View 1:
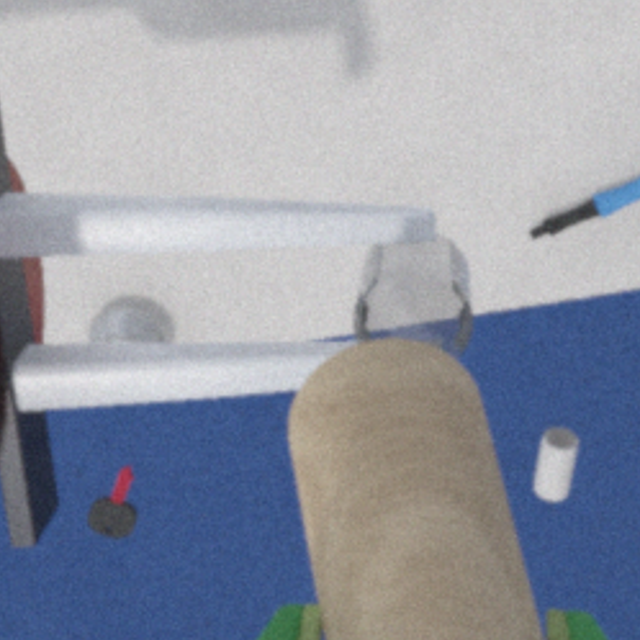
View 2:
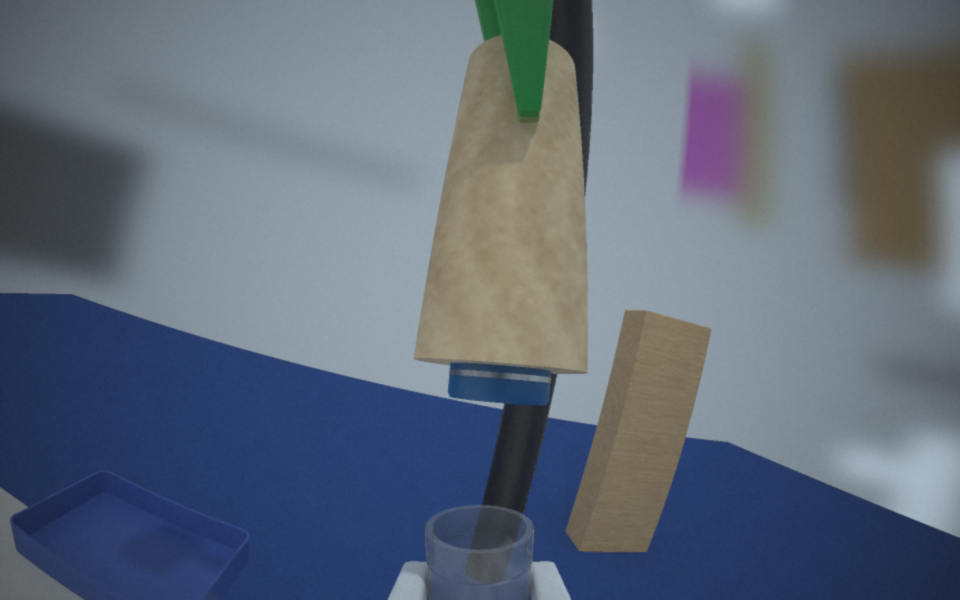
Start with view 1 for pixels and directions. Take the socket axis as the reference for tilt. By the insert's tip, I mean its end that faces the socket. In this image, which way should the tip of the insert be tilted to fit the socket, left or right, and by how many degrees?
Right, 9 degrees
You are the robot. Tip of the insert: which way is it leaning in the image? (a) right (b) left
b
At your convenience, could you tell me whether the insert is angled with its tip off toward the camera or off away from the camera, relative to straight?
Toward
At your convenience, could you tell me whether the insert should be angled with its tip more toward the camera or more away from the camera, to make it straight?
Away
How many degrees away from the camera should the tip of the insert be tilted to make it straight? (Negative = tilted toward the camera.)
4°
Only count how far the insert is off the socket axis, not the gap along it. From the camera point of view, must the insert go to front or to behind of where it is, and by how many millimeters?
To front, 4 mm
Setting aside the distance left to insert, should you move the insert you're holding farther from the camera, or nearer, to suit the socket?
Nearer
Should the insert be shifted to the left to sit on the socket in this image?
No
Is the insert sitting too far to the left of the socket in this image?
Yes
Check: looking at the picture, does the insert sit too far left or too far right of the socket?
Too far left
